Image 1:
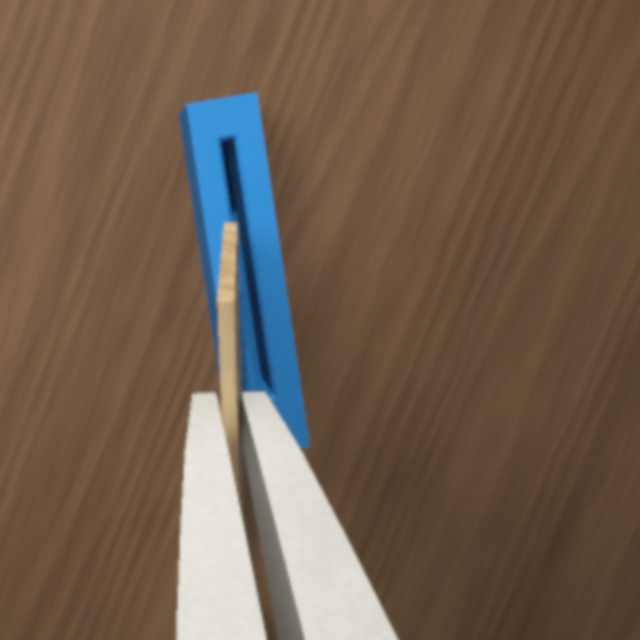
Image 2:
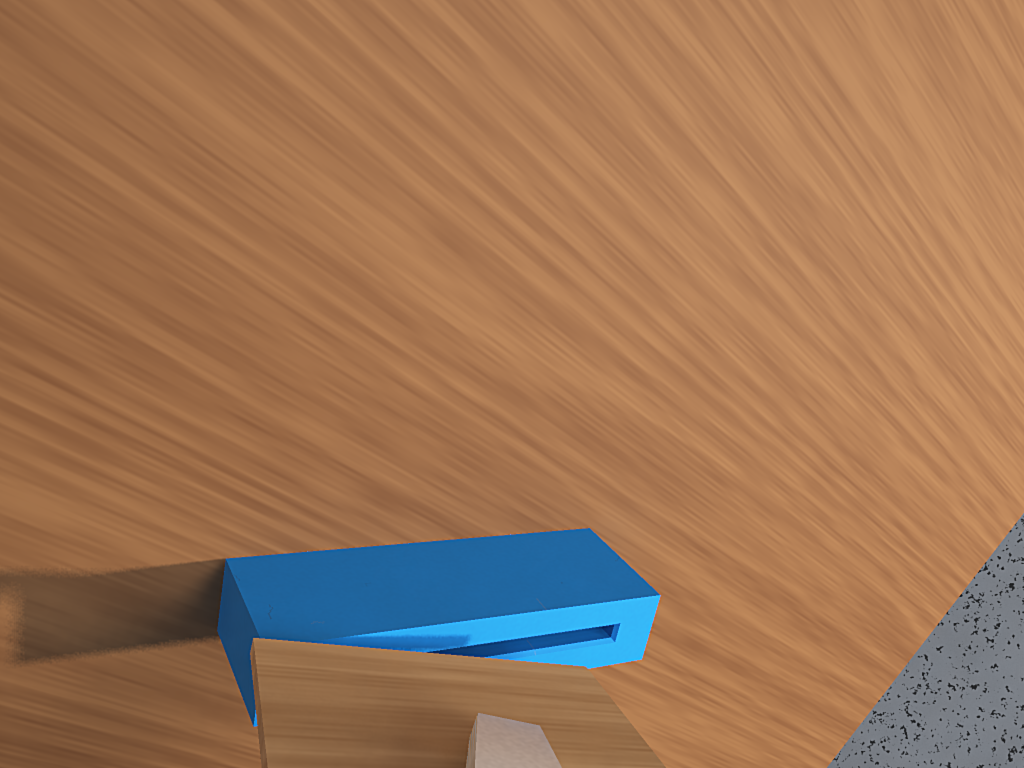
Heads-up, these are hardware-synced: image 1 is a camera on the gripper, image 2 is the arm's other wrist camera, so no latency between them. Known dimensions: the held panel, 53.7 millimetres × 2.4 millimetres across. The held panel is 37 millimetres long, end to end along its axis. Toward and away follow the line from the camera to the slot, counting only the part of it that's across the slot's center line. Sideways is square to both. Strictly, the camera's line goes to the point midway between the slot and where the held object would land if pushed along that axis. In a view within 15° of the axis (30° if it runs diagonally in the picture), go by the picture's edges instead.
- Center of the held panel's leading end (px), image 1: (234, 351)
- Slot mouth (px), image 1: (247, 269)
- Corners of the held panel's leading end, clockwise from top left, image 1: (224, 222), (237, 222), (243, 467), (231, 466)
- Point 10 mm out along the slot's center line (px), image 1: (255, 275)
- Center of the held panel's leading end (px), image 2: (427, 659)
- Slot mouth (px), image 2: (486, 653)
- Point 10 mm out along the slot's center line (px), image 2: (513, 690)
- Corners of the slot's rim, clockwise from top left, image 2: (335, 668), (616, 626), (612, 639), (332, 683)
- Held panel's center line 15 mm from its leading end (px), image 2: (451, 709)
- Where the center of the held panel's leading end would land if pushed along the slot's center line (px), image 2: (411, 634)
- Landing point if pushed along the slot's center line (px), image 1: (229, 343)
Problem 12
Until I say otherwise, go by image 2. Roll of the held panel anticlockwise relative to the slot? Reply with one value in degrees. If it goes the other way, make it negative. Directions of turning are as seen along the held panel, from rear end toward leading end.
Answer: -6
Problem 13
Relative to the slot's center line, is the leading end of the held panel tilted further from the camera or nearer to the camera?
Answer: Further
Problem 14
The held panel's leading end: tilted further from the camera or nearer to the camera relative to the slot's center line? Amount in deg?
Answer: 16 degrees further
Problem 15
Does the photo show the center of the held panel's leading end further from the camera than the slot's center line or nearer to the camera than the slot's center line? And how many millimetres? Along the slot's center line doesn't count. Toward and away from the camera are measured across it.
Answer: 14 mm nearer
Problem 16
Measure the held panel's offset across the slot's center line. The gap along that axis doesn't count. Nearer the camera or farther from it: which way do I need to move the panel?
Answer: Farther from it.
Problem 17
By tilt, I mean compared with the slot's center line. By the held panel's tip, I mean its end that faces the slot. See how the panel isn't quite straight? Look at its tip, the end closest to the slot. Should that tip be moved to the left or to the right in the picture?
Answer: Left
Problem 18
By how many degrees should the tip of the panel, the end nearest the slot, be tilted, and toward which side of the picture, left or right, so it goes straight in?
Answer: 3° to the left
